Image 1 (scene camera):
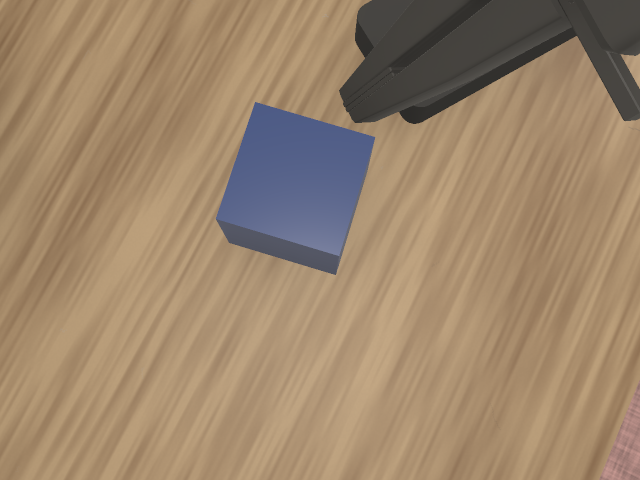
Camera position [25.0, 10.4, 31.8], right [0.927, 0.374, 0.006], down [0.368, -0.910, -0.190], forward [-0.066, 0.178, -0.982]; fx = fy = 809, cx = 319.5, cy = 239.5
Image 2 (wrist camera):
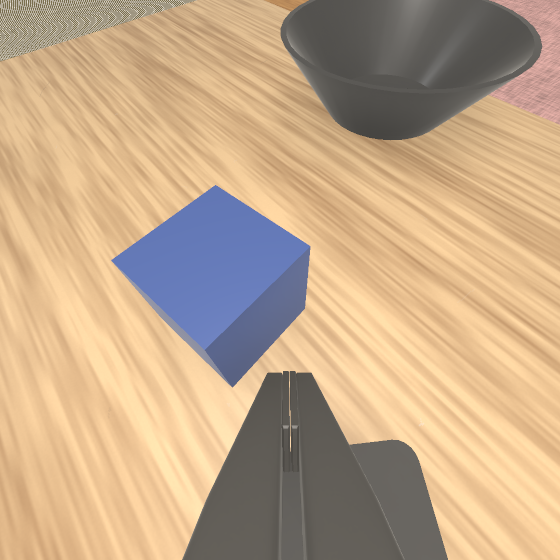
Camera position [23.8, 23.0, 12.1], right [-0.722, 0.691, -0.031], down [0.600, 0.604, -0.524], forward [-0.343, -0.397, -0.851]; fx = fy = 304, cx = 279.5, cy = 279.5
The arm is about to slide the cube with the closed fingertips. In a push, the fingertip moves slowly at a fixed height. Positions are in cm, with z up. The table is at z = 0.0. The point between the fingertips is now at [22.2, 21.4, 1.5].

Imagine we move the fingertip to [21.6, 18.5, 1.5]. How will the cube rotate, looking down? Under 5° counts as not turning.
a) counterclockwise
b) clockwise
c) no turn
c
